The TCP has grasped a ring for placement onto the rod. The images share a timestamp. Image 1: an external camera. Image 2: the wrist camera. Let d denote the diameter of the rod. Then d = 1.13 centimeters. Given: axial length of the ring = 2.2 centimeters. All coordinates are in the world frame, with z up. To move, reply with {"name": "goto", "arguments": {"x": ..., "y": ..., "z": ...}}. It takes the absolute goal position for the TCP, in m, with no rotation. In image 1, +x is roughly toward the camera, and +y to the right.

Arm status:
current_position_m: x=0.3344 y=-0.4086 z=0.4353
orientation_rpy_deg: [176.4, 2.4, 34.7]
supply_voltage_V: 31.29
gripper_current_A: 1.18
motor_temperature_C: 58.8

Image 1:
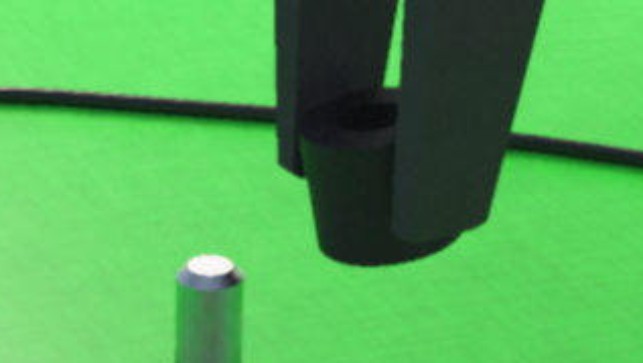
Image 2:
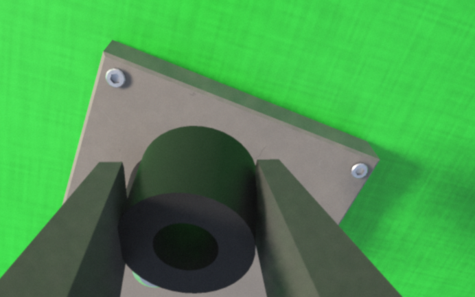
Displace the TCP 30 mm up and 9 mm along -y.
{"name": "goto", "arguments": {"x": 0.3344, "y": -0.4176, "z": 0.4653}}

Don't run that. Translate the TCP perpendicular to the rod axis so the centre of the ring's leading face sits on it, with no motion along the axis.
{"name": "goto", "arguments": {"x": 0.3414, "y": -0.4393, "z": 0.4353}}

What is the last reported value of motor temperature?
58.8 C
